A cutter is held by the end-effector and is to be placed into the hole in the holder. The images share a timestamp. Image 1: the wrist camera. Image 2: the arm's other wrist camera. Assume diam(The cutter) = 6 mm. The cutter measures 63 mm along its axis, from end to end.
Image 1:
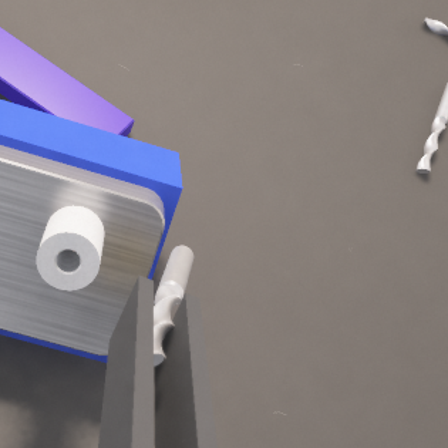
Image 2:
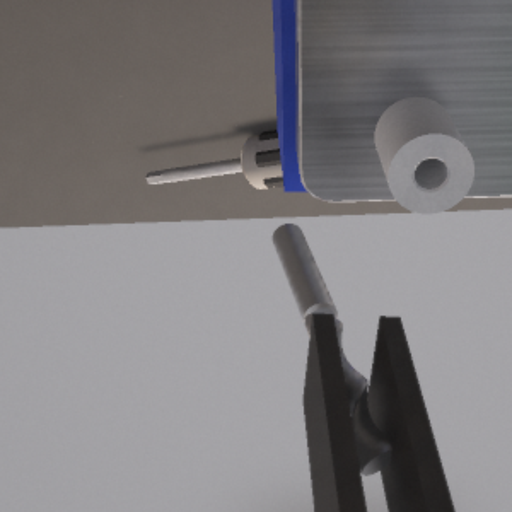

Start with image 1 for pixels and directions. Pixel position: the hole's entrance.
(68, 261)
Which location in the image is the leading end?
(182, 256)
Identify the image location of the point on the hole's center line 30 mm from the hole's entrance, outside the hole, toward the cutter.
(54, 314)
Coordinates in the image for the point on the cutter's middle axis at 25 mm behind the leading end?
(171, 289)
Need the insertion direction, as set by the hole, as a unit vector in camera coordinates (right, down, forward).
[0.00, -0.35, 0.94]
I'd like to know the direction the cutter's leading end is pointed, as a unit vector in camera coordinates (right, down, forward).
[0.13, -0.26, 0.96]
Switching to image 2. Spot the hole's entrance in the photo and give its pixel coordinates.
(431, 174)
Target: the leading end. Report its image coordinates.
(287, 235)
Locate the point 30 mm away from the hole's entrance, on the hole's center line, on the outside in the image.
(464, 250)
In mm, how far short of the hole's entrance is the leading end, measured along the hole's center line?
2 mm
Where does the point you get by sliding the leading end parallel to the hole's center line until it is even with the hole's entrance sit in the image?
(286, 231)
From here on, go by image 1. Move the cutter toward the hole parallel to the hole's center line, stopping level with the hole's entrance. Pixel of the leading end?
(182, 253)
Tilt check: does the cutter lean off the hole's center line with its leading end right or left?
right
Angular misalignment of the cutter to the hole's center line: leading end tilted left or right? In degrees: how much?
right, 8 degrees
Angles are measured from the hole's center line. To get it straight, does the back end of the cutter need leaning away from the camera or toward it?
Away from the camera
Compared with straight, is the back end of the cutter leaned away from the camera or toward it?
Toward the camera
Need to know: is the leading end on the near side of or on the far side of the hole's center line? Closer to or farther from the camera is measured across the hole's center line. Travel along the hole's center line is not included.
near side
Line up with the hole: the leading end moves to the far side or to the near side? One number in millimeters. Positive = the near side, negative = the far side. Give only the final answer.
-5
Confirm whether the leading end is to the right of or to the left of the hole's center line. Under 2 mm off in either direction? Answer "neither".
right
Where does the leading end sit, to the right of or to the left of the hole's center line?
right
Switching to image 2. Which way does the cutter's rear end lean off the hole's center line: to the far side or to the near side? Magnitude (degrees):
far side, 5 degrees
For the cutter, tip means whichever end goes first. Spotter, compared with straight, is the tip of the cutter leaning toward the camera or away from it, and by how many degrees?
Toward the camera, 5°
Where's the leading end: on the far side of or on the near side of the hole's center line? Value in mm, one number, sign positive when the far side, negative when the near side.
4
